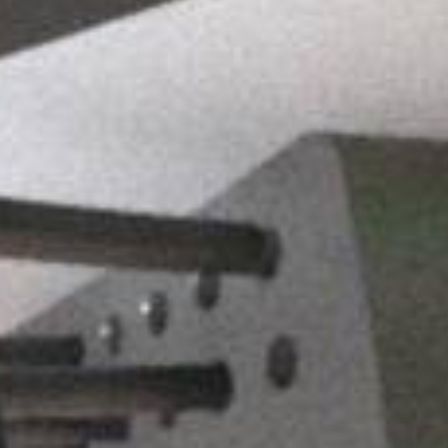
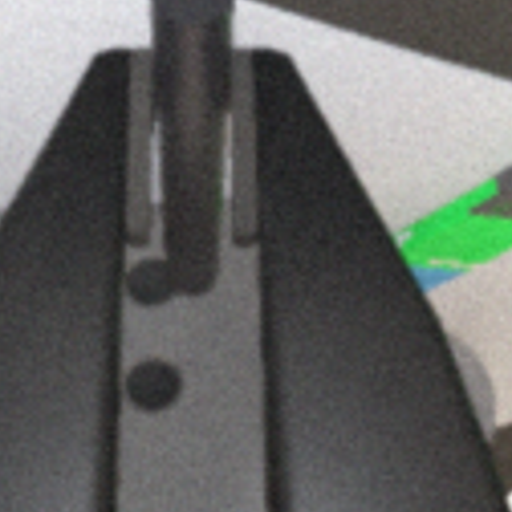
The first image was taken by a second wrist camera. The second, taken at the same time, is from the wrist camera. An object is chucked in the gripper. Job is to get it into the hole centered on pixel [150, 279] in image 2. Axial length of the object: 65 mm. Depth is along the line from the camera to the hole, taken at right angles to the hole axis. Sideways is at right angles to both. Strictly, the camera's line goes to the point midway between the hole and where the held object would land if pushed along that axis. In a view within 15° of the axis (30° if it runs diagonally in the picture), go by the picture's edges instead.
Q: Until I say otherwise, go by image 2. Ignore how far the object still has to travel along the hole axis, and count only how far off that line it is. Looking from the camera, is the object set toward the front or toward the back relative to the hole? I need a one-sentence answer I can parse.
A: It is set toward the front.
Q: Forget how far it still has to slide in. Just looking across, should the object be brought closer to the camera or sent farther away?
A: farther away
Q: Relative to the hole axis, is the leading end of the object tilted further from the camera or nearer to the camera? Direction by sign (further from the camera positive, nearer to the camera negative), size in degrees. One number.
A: 4
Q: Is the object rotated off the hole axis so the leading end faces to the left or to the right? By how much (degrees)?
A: Left, 7 degrees
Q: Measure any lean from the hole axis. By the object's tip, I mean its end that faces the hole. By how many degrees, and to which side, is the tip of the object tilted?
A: 7° to the left
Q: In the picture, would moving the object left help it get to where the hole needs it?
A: Yes
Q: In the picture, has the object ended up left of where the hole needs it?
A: No
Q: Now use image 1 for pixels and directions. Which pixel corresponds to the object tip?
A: (248, 249)
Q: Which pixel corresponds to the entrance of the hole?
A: (263, 252)
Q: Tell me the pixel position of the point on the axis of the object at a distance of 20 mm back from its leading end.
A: (116, 239)
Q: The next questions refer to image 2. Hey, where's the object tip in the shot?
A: (191, 272)
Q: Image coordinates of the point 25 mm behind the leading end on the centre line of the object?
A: (191, 196)
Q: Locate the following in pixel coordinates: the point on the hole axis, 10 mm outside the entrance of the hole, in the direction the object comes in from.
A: (136, 254)
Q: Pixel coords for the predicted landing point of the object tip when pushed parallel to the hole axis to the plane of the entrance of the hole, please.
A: (199, 288)
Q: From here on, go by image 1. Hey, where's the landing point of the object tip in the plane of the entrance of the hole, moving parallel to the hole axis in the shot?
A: (293, 249)
